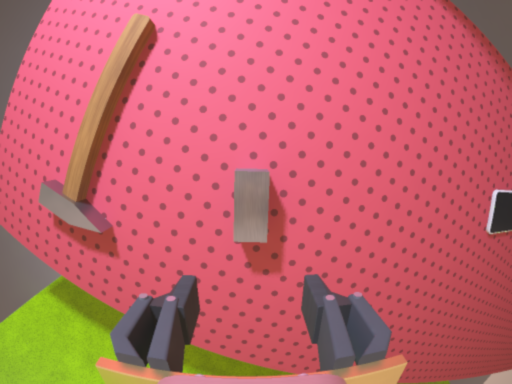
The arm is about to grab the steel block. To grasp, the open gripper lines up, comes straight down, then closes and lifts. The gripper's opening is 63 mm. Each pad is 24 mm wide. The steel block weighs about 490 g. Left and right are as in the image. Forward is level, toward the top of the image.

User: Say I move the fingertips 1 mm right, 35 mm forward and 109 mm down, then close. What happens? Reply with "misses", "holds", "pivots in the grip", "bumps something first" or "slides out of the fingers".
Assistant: holds
